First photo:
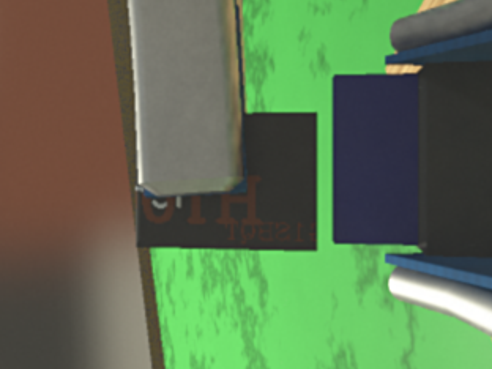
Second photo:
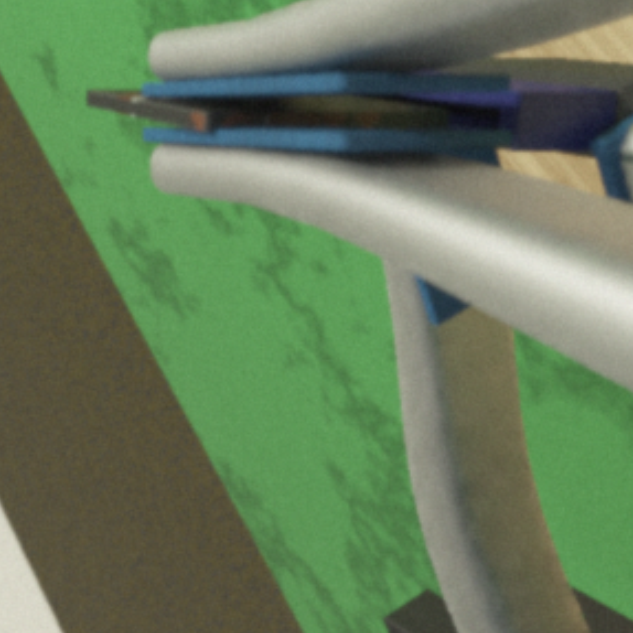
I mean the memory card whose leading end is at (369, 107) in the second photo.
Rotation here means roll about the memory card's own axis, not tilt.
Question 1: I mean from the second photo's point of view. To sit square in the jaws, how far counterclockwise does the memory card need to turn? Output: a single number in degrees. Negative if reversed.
7
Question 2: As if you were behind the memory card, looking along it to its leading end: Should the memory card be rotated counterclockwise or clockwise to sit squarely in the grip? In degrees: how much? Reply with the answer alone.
counterclockwise, 7°
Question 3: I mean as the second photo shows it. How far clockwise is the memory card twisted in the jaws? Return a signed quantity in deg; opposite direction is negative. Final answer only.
7
